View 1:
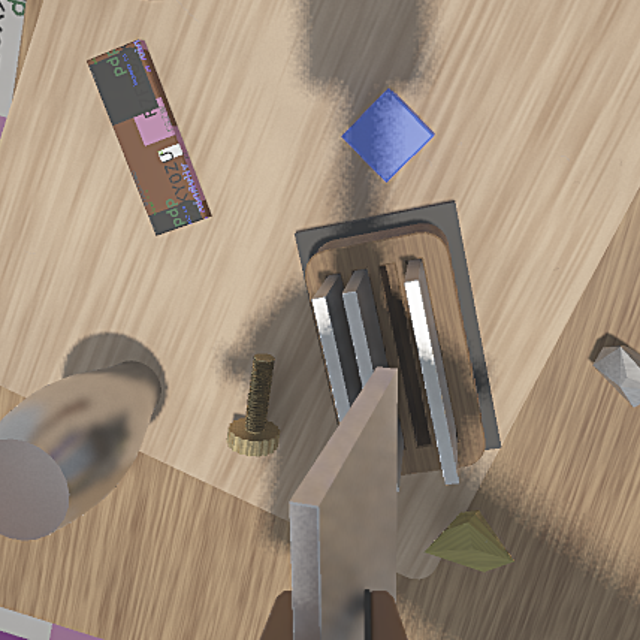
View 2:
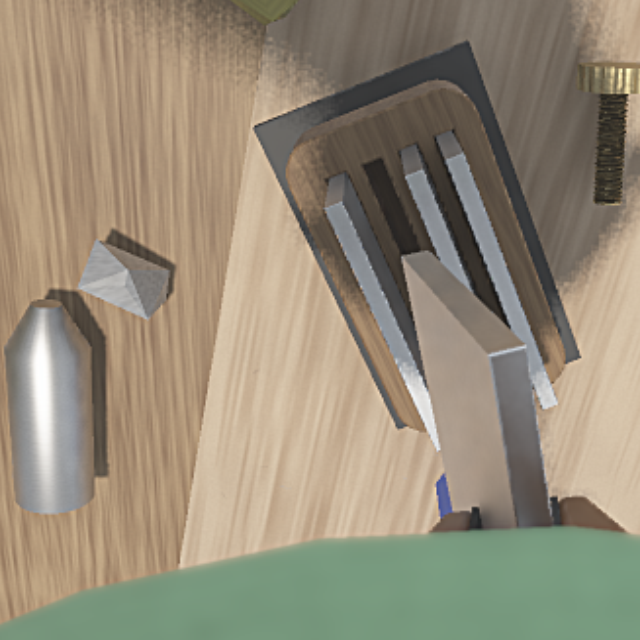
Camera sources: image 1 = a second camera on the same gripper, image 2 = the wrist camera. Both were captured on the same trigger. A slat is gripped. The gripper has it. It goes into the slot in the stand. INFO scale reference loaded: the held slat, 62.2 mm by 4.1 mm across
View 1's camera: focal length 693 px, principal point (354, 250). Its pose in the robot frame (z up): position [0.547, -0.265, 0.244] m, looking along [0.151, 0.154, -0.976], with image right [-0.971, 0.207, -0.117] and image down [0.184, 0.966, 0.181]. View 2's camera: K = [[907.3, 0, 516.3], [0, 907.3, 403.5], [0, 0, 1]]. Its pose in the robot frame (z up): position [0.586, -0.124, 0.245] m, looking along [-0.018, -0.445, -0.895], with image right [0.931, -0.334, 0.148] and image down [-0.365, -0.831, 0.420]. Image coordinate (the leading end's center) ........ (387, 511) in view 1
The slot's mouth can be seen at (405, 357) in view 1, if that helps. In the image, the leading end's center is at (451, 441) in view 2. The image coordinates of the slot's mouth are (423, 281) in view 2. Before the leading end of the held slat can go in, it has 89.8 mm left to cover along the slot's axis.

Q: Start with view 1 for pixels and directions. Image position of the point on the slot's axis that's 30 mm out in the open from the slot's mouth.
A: (401, 392)
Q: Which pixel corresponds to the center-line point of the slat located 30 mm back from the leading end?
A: (345, 615)
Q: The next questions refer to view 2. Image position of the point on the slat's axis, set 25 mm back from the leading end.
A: (493, 512)
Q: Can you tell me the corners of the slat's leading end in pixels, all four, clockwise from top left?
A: (401, 255), (427, 249), (493, 595), (470, 602)
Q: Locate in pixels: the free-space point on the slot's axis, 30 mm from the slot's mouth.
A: (430, 322)
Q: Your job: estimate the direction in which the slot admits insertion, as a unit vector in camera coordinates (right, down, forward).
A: [-0.15, -0.42, 0.90]
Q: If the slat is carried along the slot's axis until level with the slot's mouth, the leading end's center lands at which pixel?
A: (421, 276)
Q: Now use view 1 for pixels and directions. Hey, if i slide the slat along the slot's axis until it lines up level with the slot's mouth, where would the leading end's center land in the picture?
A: (406, 361)
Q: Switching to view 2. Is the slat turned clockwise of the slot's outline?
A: Yes.
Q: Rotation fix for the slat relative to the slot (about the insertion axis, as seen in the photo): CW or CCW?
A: CCW
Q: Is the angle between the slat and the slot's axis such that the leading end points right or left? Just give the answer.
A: Left
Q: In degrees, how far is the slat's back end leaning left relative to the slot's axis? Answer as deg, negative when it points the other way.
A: -9.0
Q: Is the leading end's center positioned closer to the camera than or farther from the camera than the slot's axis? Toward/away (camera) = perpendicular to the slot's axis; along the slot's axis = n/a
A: Closer
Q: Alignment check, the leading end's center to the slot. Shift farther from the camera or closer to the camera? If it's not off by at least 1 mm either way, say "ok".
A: Farther
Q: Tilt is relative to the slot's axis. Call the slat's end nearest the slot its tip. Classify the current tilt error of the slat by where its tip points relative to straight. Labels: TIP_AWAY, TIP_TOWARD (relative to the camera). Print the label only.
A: TIP_AWAY
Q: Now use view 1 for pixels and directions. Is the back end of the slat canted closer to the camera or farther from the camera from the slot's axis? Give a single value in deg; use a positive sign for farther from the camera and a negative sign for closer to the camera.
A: +3.2
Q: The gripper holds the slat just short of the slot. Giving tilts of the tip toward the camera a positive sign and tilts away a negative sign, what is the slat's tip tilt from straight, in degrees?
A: +3.2°
